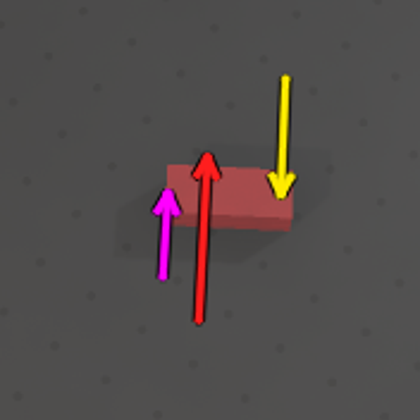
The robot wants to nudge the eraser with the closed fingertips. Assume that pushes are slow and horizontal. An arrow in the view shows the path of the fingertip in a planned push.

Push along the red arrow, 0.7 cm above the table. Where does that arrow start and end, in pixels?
From [198, 320] to [207, 157]

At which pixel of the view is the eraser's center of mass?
[229, 198]

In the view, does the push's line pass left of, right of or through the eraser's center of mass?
Left of it

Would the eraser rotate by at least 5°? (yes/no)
yes
